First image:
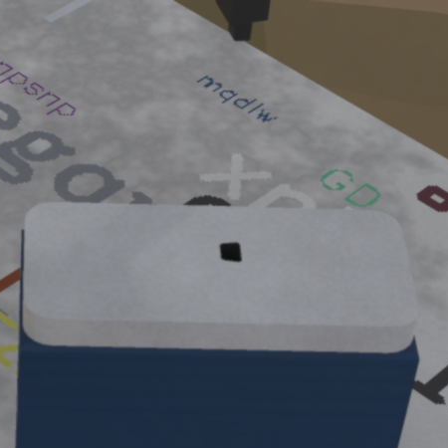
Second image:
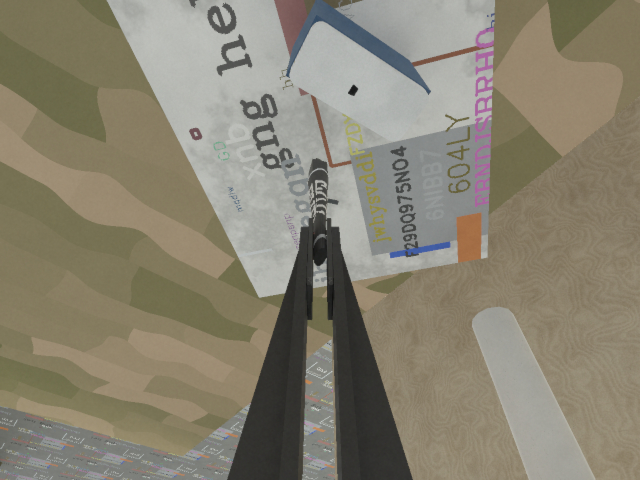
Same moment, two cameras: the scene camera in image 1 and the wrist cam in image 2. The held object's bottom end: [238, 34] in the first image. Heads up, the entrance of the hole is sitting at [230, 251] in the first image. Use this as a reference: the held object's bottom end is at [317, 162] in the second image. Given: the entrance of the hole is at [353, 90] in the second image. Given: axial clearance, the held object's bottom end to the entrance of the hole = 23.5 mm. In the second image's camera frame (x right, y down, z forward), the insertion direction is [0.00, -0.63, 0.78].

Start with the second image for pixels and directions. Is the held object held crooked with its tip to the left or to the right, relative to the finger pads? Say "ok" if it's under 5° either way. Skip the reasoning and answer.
ok
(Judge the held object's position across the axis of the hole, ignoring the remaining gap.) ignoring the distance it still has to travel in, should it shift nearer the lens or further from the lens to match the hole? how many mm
nearer the lens, 25.5 mm
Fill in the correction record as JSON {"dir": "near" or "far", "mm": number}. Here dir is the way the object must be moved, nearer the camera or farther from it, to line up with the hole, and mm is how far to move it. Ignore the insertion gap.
{"dir": "near", "mm": 25.5}
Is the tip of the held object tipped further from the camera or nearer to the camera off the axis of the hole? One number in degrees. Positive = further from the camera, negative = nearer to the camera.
0.8
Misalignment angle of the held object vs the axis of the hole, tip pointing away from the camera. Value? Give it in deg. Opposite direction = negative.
0.8
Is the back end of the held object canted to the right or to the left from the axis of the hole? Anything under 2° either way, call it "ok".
ok
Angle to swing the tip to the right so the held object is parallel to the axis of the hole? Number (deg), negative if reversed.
1.2
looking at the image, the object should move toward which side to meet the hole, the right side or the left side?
the right side
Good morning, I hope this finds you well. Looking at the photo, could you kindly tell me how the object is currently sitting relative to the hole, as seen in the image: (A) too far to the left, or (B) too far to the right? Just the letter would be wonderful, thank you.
A
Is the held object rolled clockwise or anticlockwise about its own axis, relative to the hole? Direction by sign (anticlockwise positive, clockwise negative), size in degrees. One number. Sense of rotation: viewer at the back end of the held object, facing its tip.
15.6
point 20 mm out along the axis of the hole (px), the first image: [242, 163]
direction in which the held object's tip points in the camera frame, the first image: [-0.04, 0.73, 0.69]
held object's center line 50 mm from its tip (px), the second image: [319, 220]
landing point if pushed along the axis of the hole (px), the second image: [317, 142]
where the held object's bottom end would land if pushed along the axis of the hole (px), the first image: [225, 136]
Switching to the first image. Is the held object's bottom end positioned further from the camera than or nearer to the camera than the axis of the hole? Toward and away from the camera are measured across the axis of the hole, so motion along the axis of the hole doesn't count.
further
